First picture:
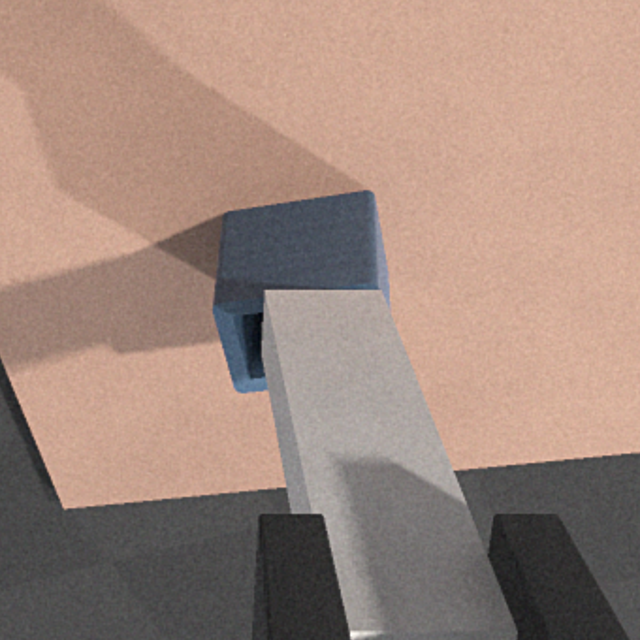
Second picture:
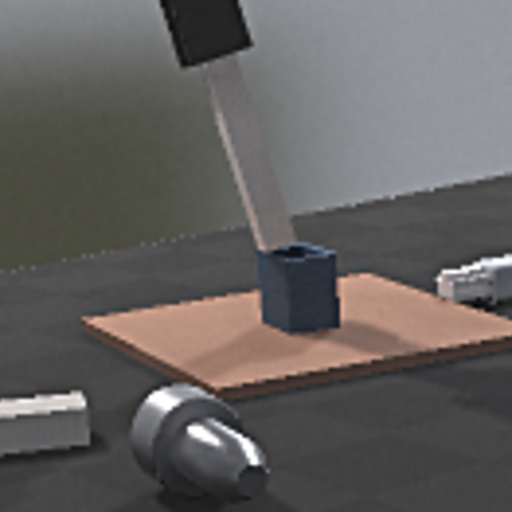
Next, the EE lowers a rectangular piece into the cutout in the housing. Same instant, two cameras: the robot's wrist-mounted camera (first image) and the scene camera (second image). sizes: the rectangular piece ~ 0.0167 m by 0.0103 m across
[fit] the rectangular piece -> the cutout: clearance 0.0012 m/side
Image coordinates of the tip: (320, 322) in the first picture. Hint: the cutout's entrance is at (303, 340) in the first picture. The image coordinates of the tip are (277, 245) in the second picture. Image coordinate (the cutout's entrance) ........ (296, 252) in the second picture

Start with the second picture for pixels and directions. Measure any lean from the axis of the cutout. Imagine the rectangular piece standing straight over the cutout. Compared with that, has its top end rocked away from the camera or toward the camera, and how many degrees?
Away from the camera, 4 degrees.
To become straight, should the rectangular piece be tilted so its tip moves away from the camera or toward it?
It should be tilted so its tip moves away from the camera.
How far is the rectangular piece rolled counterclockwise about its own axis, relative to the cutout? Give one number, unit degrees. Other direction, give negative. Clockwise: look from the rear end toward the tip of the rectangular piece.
-14
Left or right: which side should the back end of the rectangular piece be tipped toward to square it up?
Right
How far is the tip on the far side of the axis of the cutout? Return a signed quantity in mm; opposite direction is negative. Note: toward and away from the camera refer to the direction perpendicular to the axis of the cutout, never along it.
+1
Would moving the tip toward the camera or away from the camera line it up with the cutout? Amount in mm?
toward, 1 mm
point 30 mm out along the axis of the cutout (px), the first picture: (299, 486)
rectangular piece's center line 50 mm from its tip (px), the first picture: (377, 518)
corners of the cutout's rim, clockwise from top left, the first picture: (232, 316), (361, 299), (374, 364), (249, 379)
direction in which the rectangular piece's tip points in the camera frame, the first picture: [0.00, -0.46, 0.89]
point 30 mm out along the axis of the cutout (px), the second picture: (289, 160)
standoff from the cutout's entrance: 2 mm
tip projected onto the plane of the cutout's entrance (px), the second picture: (278, 252)
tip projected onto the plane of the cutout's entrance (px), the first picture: (320, 312)
